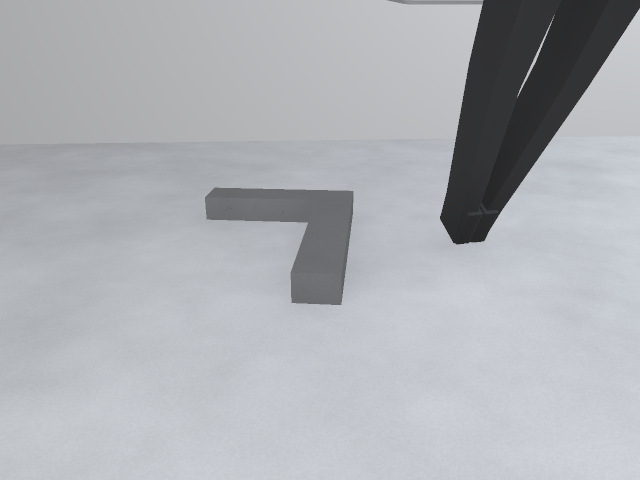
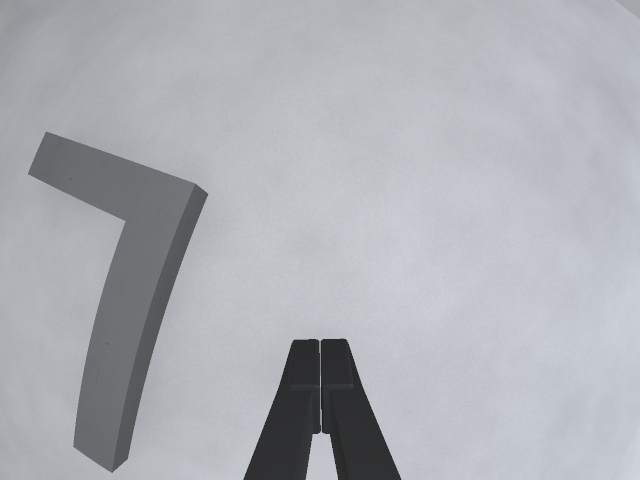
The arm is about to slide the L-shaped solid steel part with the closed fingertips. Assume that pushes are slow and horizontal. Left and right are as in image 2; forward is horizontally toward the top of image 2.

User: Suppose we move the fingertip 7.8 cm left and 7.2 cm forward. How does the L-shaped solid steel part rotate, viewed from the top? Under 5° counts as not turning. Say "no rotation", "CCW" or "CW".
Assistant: CCW
